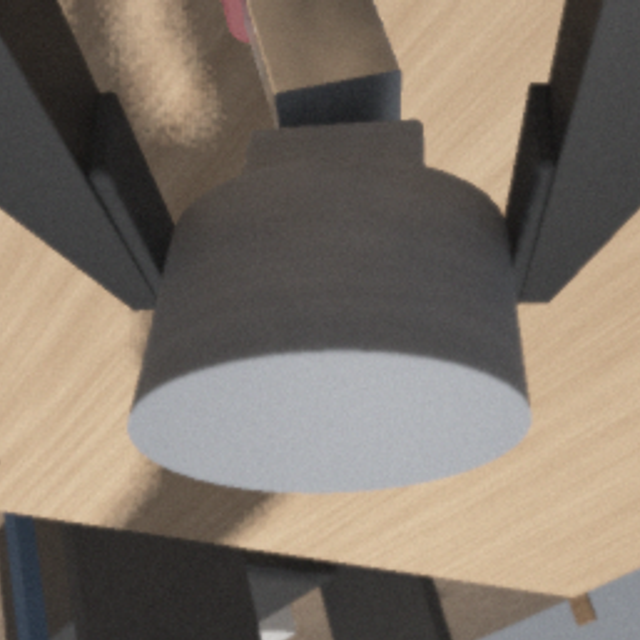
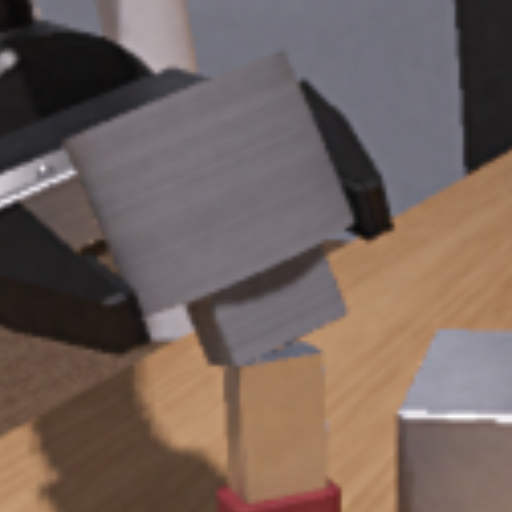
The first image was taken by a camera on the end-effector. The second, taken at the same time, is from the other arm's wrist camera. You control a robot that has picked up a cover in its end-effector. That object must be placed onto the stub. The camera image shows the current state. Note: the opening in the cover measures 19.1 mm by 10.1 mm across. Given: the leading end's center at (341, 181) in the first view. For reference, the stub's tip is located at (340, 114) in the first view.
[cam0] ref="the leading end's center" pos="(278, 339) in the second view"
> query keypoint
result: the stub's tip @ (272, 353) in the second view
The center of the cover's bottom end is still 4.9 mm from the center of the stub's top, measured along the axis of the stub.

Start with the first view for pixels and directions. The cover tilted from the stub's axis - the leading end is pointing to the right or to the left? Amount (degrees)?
12 deg right
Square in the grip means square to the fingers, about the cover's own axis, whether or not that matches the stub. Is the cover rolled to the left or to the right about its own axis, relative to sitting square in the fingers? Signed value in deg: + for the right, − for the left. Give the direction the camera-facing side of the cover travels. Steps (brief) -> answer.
Across its leading end, its midline runs from (260, 187) to (424, 176)
Square in the fingers, that would run from (259, 183) to (424, 180)
So it's rolled about 2° to the left
Answer: -2
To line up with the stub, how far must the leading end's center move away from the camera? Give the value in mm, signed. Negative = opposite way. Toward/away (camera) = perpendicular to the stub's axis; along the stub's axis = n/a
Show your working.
The first view: leading end at (341, 181), stub at (340, 114)
The second view: leading end at (278, 339), stub at (272, 353)
Let g be the gap along the axis, d the offset away from the first view's camera, and s the offset to the right in the first view
s ≈ -3.1 mm
In the first view it looks 8.1 mm out along the axis: 0.63 g + 0.78 d + 0.02 s = 8.1
In the second view it looks 2.6 mm out along the axis: 0.96 g - 0.23 d + 0.17 s = 2.6
Solving: g = 4.8 mm, d = 6.6 mm
Answer: -6.6
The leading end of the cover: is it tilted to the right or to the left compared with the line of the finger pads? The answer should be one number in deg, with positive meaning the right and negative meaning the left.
0
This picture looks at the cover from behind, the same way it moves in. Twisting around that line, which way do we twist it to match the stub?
Clockwise.
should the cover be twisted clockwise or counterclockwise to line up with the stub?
clockwise
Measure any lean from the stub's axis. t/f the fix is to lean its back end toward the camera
false
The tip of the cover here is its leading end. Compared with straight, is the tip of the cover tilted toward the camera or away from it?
The tip is tilted 15° away from the camera.
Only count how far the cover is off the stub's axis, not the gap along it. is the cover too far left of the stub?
yes
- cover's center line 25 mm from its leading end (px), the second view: (229, 221)
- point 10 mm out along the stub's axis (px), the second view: (269, 305)
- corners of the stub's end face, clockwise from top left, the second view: (220, 355), (304, 340), (324, 352), (238, 367)
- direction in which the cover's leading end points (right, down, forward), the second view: [0.40, 0.91, 0.12]
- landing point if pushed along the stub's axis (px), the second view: (279, 363)
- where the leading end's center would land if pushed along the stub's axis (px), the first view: (334, 158)
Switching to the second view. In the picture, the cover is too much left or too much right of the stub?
Too much right
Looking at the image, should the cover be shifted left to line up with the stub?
Yes
